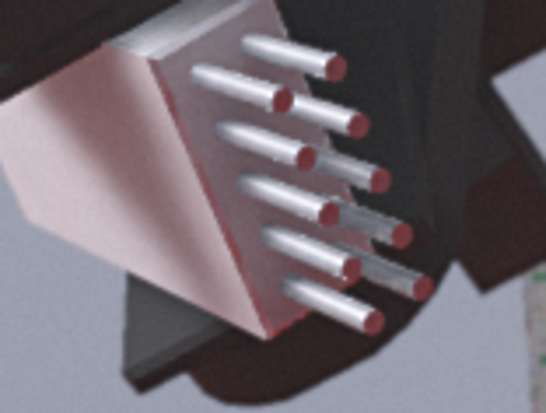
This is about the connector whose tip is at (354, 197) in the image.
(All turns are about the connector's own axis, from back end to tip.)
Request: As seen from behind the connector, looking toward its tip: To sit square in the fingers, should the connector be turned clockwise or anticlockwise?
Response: Clockwise

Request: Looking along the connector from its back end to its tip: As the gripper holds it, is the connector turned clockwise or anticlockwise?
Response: Anticlockwise

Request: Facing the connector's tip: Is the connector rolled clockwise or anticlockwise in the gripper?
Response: Clockwise
